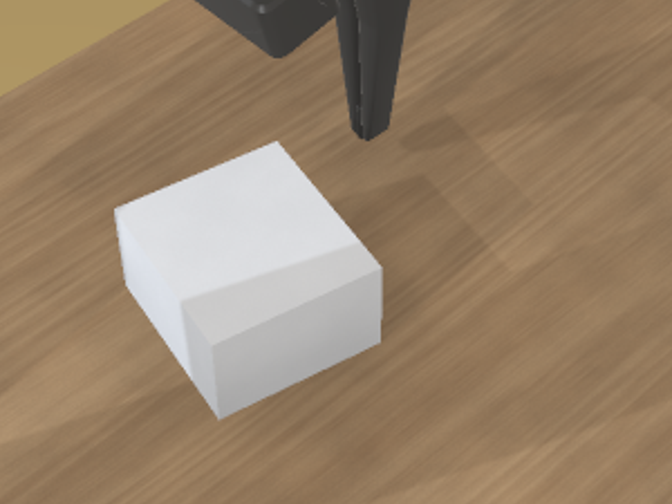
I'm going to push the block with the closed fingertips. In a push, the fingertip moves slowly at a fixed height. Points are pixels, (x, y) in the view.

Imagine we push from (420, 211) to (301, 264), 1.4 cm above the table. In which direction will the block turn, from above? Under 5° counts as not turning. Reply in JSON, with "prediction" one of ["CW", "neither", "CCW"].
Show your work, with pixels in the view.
In the view, it goes mostly left.
The center of mass is at (248, 276). Projected to the push's height, it's at (249, 288).
The push's line passes through the center of mass.
Pushing left, through the center of mass, slides it with almost no turn.
Answer: {"prediction": "neither"}
